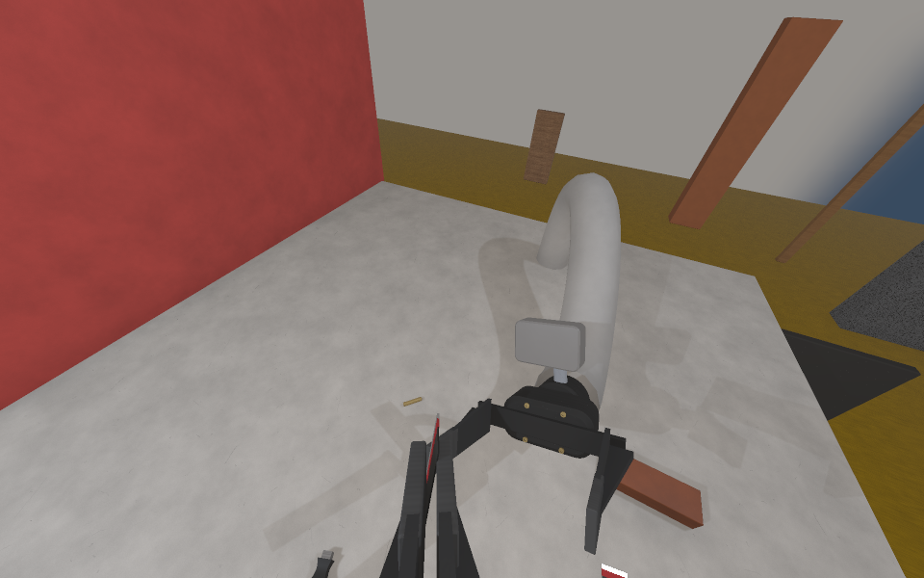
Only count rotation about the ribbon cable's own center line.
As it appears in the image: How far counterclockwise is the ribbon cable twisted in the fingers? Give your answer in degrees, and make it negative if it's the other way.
-10
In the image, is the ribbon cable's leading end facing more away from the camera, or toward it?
away
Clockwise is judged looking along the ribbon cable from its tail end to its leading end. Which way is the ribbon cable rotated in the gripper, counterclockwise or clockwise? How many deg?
clockwise, 10°
